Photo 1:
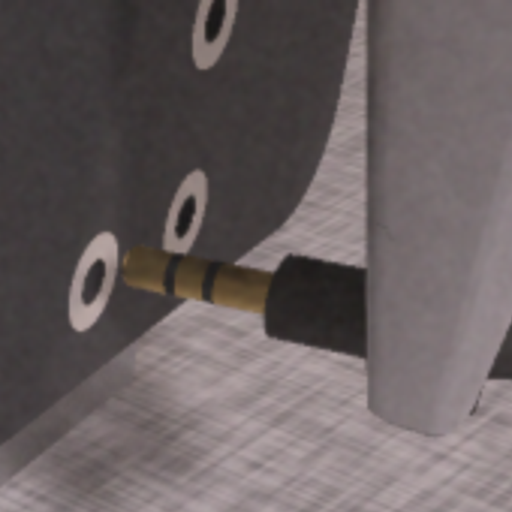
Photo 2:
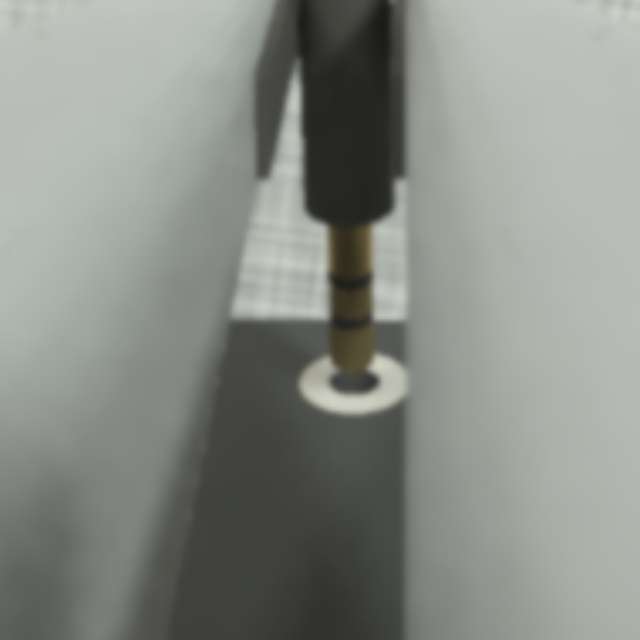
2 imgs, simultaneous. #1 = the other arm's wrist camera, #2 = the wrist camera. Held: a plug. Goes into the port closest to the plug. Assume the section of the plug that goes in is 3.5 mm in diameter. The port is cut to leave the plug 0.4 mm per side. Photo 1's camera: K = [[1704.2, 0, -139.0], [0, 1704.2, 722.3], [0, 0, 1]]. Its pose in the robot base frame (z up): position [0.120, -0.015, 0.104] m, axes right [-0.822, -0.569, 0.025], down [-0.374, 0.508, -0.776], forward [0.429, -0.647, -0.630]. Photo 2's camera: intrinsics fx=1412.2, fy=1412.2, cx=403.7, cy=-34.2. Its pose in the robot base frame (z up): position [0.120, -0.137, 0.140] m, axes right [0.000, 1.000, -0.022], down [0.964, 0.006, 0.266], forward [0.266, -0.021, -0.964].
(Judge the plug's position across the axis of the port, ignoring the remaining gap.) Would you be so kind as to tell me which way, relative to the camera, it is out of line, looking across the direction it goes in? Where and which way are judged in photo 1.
Toward the camera

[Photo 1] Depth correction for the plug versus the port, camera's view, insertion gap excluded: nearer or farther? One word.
farther

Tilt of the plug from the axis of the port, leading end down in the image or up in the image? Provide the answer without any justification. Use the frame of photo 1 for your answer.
Down

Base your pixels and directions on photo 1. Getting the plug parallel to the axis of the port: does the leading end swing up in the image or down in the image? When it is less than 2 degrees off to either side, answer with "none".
Up

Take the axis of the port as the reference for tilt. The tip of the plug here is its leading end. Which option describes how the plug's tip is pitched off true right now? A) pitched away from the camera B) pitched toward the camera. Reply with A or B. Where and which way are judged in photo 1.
A

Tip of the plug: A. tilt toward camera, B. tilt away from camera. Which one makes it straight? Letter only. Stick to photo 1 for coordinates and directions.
A
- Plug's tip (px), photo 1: (128,264)
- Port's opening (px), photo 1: (93,282)
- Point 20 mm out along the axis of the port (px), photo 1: (305,345)
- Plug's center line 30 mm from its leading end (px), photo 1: (474,336)
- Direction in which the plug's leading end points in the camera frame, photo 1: [-0.82, -0.31, 0.47]
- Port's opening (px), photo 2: (354,382)
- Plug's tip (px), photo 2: (352,364)
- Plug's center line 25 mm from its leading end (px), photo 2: (346,68)
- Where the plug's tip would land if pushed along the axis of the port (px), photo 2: (352,399)
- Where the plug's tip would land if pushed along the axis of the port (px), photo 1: (96,255)

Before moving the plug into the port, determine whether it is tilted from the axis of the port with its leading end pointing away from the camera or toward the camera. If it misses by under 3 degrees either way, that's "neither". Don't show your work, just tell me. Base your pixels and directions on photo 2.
Away
